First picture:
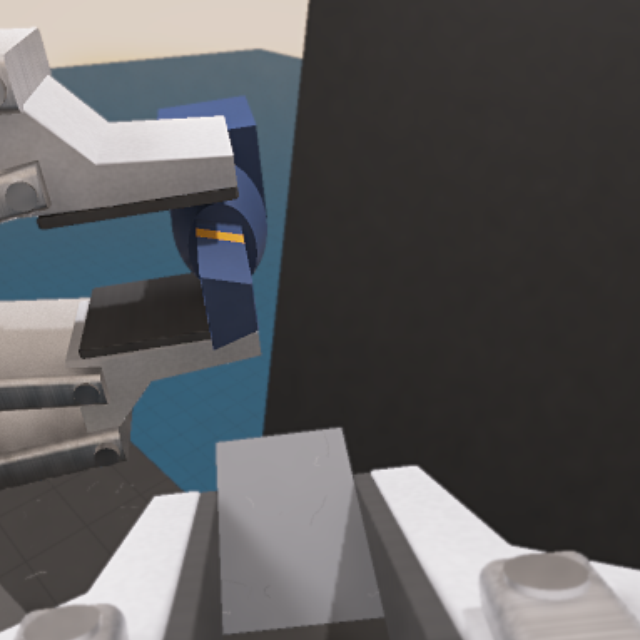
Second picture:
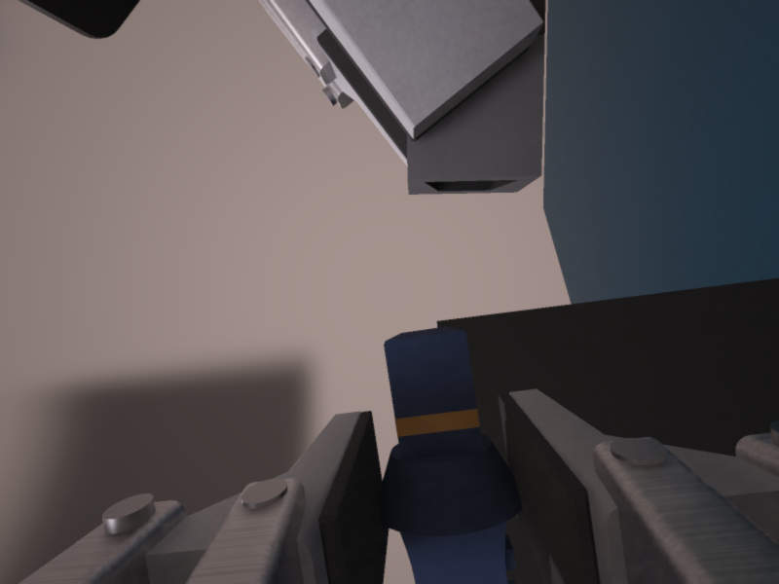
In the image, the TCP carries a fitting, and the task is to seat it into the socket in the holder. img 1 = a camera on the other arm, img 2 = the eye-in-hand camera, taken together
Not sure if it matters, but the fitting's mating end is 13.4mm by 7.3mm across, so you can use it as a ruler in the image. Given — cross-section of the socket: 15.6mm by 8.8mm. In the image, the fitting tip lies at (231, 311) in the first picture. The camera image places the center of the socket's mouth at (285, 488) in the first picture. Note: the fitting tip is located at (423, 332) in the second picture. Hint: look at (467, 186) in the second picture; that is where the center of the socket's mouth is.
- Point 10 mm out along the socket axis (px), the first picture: (277, 424)
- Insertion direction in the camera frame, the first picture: [0.05, 0.63, -0.78]
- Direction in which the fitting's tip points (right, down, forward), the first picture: [0.07, 0.51, -0.86]
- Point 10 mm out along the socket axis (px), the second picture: (466, 243)
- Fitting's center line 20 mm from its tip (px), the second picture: (440, 446)
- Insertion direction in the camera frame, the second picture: [-0.01, -1.00, -0.08]
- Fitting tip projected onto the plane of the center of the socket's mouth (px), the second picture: (423, 181)
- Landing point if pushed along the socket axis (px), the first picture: (241, 454)
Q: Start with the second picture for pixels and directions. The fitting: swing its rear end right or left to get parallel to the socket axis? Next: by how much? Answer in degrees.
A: 8° left
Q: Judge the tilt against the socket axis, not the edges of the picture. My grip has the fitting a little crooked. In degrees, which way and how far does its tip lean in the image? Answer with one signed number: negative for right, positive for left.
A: 8°
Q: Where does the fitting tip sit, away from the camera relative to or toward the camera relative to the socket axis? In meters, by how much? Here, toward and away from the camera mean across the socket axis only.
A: 0.0051 m toward
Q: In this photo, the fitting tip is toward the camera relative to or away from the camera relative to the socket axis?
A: Toward
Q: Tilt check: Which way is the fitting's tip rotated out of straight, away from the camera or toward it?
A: The tip is rotated 2° away from the camera.
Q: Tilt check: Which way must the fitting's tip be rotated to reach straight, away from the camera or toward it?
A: The tip must be rotated 2° toward the camera.
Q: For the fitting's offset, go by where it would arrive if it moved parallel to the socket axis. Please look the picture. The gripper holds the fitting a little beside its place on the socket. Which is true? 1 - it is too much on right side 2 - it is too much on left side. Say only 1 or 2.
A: 2
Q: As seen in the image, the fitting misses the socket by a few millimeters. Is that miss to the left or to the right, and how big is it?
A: To the left, 7.5 mm
